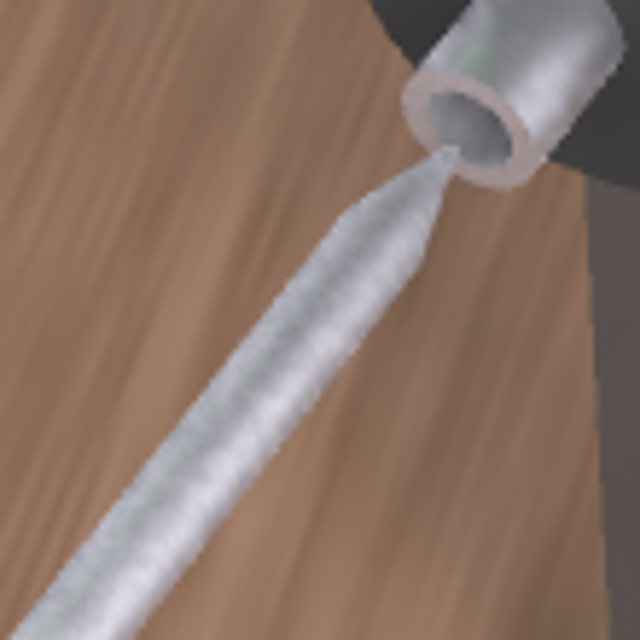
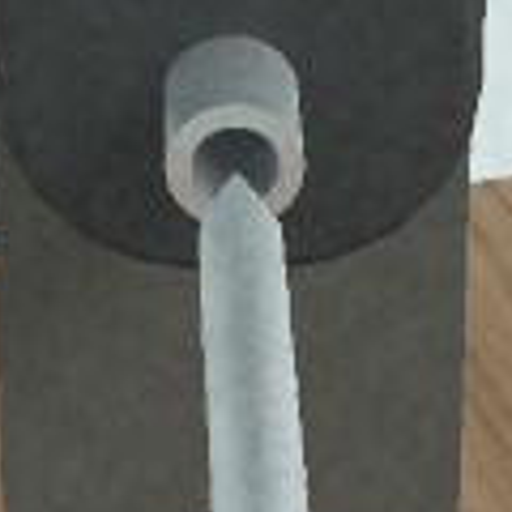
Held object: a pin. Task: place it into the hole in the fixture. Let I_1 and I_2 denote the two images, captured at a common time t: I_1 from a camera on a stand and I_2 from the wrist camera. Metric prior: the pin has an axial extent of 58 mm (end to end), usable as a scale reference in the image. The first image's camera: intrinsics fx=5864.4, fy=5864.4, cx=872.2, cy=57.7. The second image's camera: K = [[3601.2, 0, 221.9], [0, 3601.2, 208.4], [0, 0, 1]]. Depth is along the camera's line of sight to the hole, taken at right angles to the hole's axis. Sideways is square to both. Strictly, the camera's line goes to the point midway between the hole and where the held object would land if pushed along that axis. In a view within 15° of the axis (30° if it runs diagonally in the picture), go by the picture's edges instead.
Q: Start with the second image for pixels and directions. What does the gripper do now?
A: It's lined up and straight, so push it straight in.
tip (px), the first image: (452, 148)
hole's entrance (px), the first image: (469, 129)
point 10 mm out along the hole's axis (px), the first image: (361, 265)
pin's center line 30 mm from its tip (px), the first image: (115, 581)
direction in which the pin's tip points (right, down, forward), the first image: [0.46, -0.64, 0.62]
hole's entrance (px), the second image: (234, 167)
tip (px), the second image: (235, 178)
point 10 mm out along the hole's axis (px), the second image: (240, 257)
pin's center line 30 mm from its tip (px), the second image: (258, 482)
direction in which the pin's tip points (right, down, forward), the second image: [-0.03, -0.48, 0.88]
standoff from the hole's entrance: 0.0016 m
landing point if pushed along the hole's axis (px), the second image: (235, 164)
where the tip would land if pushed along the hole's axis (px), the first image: (469, 127)
